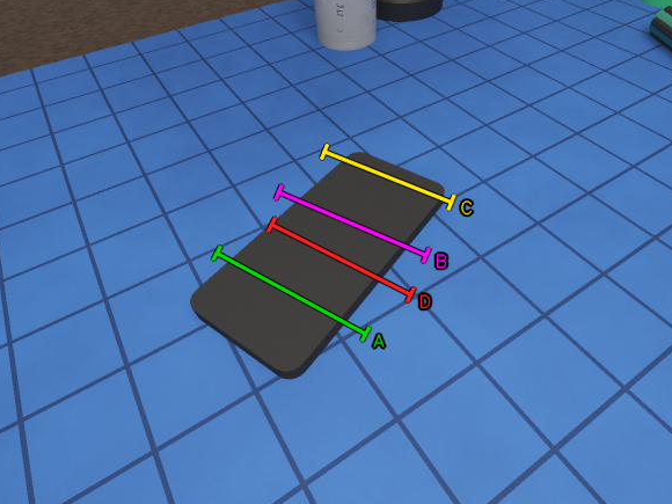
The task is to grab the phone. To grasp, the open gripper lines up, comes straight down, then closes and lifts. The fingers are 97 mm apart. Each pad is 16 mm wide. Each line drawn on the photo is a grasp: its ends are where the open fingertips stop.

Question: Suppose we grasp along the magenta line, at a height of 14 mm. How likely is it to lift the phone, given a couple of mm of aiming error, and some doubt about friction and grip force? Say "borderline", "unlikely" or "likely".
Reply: unlikely
